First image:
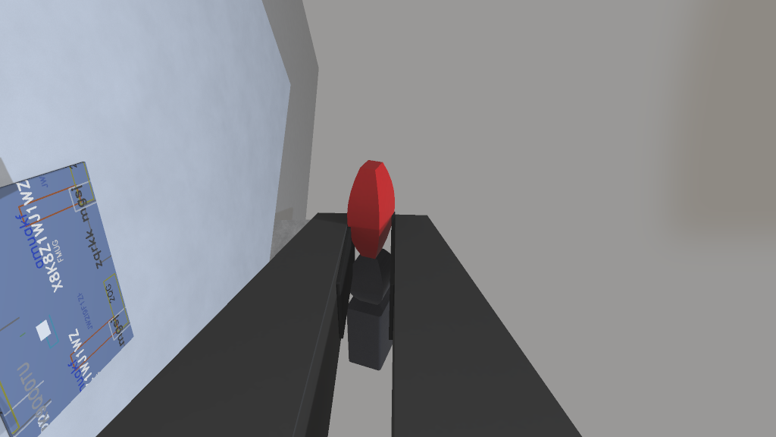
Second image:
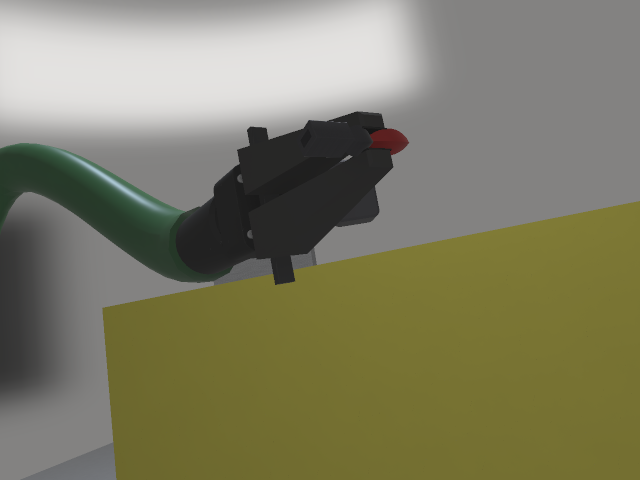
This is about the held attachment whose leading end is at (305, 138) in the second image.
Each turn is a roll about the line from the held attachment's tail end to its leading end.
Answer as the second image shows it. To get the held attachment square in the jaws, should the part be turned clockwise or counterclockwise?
clockwise

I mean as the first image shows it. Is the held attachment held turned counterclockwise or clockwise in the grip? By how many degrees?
19 deg clockwise
